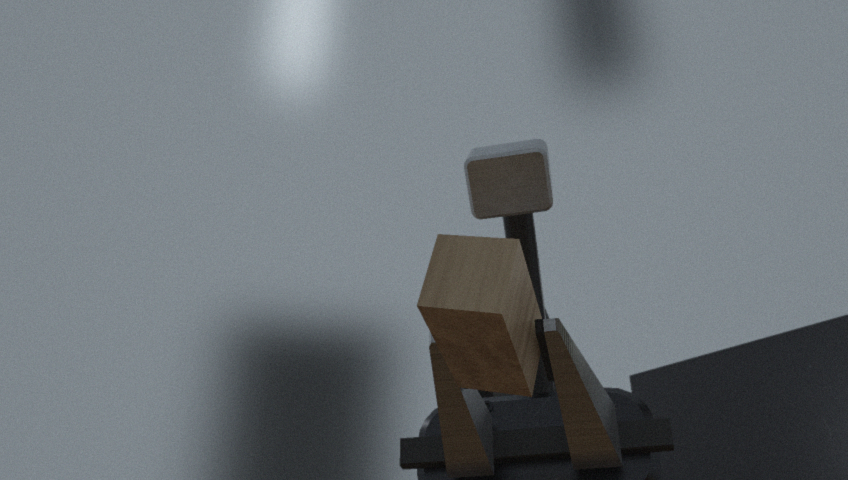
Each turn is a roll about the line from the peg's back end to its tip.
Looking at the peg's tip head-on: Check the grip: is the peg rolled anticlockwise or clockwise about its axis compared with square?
Clockwise

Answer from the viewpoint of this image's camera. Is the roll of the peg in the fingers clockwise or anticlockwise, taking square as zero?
Clockwise

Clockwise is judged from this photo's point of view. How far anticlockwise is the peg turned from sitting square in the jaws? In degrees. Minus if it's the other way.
-14.0

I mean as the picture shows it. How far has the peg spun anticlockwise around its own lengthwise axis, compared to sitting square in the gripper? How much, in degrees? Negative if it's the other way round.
-14.0
